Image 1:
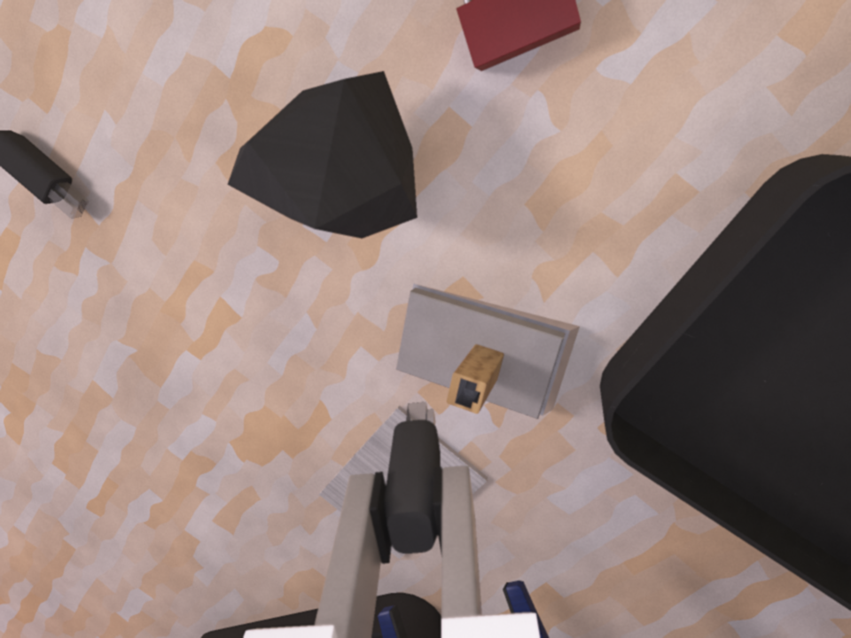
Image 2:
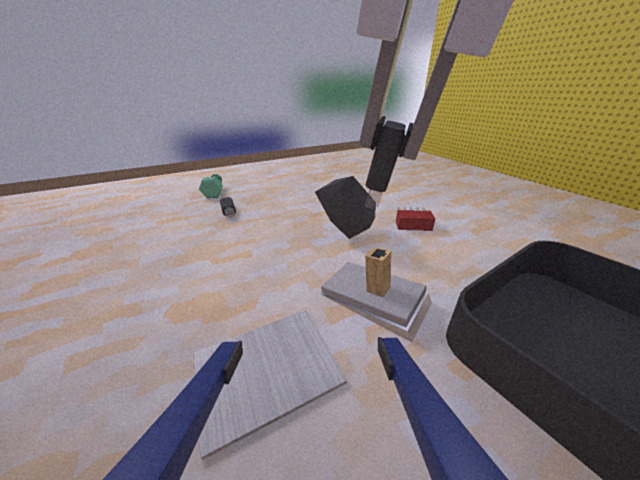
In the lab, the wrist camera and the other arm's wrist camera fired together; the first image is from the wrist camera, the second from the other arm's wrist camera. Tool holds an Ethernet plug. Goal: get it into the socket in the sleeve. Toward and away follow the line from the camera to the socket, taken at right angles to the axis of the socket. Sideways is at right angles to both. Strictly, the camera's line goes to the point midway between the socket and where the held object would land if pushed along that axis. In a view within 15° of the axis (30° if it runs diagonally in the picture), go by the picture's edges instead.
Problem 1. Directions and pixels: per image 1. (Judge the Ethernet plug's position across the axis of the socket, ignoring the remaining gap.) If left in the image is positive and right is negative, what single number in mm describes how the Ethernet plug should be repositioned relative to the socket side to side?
-9.6 mm

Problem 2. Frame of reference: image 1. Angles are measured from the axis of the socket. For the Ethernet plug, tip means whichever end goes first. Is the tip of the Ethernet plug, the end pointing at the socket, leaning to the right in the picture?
No

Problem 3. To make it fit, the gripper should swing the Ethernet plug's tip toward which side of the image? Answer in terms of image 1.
Right

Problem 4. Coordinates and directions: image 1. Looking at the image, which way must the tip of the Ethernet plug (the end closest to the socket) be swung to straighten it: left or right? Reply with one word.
right

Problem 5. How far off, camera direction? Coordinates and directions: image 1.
2.8 mm too close to the camera.

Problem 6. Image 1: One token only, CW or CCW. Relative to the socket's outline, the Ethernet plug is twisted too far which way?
CCW
